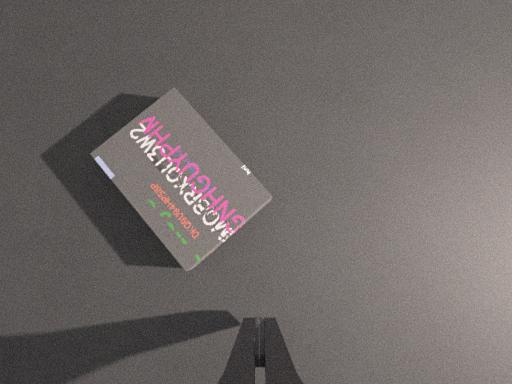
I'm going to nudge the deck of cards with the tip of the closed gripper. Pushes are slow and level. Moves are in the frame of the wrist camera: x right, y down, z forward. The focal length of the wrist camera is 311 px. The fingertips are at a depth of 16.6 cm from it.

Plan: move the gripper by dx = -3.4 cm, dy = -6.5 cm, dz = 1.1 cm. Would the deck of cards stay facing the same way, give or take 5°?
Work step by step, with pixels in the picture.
The push goes from (259, 322) to (199, 200).
In the picture, it goes mostly up.
The center of mass is at (183, 177).
The push's line passes through the center of mass.
Pushing up, through the center of mass, slides it with almost no turn.
Answer: Yes.

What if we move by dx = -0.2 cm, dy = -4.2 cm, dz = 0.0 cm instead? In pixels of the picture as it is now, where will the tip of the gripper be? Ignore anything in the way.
(256, 243)

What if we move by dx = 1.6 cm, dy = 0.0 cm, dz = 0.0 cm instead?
(289, 322)

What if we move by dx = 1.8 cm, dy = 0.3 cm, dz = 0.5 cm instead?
(292, 323)

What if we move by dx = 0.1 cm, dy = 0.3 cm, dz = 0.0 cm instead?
(262, 327)

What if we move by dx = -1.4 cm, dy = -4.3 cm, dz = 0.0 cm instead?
(232, 242)
